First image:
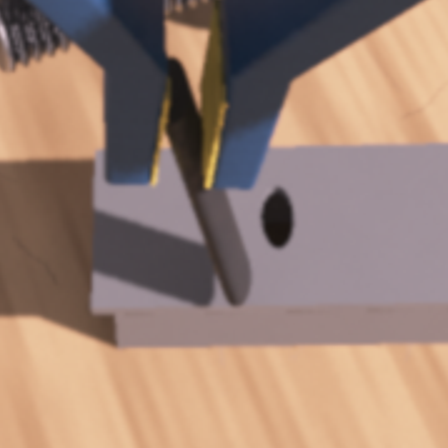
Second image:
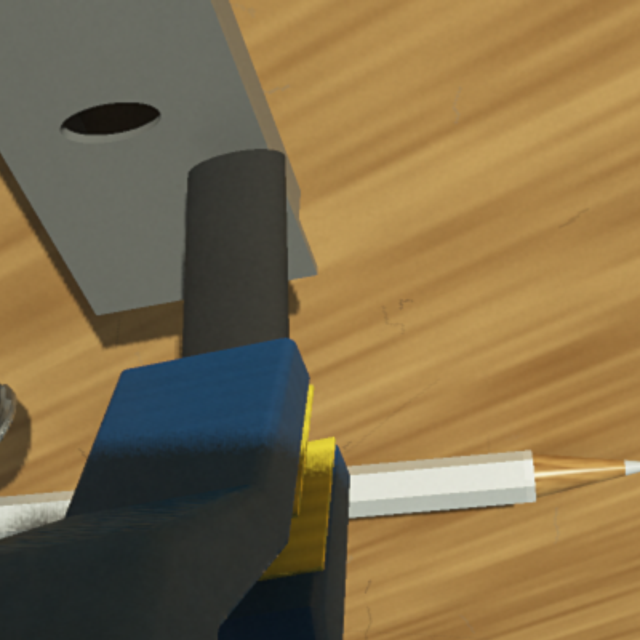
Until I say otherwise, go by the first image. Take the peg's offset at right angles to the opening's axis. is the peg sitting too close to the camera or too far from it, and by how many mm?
too close to the camera, 14.3 mm

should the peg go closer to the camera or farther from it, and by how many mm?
farther from the camera, 14.3 mm

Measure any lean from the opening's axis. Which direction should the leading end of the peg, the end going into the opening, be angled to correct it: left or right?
left

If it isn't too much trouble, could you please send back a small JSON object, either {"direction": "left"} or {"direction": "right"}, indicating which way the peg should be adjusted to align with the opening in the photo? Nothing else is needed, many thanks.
{"direction": "right"}

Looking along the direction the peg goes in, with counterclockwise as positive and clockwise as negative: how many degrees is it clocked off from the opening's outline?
2°

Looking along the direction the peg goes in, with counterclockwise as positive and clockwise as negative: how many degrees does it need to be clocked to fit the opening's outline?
-2°
